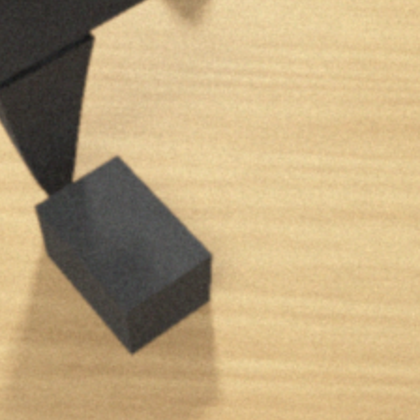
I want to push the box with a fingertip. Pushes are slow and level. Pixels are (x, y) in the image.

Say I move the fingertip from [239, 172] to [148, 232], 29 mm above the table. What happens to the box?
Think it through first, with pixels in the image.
In the image, it goes mostly left.
The center of mass is at [124, 254]. Projected to the push's height, it's at [123, 246].
The push's line passes through the center of mass.
Pushing left, through the center of mass, slides it with almost no turn.
Answer: It slides along with almost no turn.
